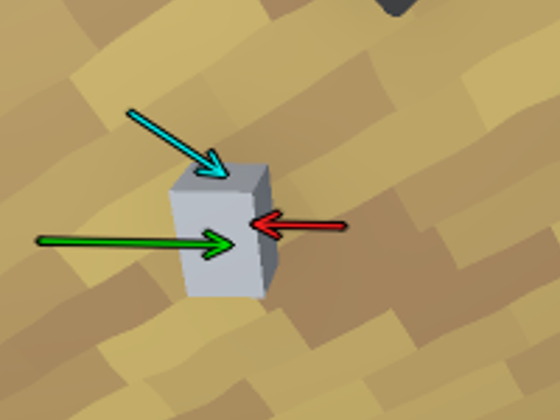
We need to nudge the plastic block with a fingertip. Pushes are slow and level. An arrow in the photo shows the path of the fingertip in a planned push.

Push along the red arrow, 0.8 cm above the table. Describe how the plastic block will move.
It slides along with almost no turn.

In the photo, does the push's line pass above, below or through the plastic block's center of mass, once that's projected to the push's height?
Through it

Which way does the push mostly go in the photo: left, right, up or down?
left
